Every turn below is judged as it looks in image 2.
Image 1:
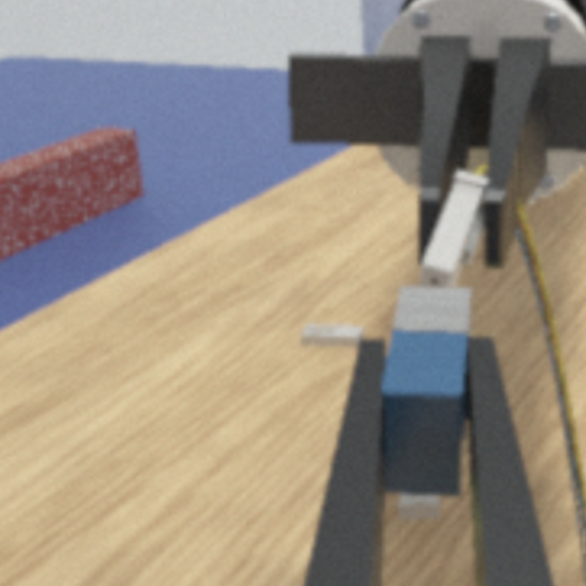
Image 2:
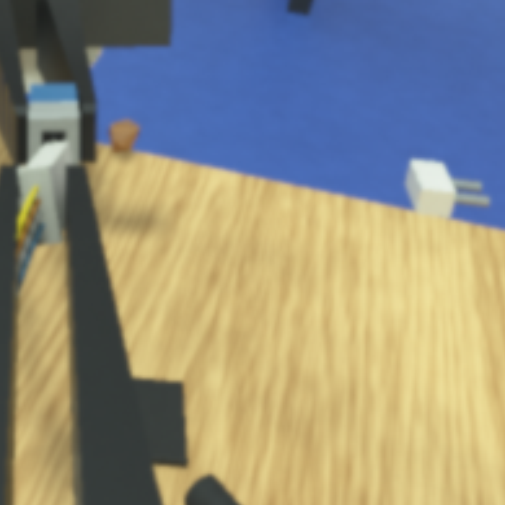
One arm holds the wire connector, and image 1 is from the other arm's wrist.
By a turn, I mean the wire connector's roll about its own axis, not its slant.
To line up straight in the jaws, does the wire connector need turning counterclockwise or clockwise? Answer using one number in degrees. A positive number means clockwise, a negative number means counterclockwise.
10

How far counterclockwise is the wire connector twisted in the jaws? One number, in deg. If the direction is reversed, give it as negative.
10
